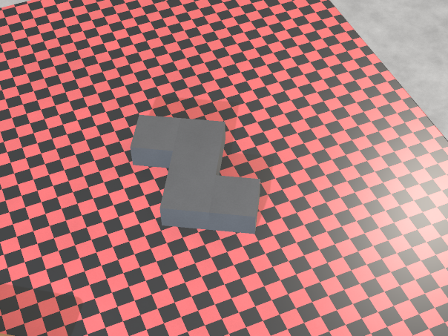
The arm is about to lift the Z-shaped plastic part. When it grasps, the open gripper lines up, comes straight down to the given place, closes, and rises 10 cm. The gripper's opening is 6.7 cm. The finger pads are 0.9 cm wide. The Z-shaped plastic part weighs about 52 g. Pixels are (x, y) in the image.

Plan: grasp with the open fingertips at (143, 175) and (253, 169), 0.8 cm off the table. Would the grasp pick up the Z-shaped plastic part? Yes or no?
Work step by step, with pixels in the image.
Way in: clear.
The fingers overlap it by 0.9 cm from their tips.
Width at the pads: 2.9 cm
Once gripped, the pads press on it about 10° from head-on.
Weight: about 52 g
Center of mass: (194, 171), 0.1 cm horizontally from the middle of where it's gripped
The pads can hold that.
Answer: Yes
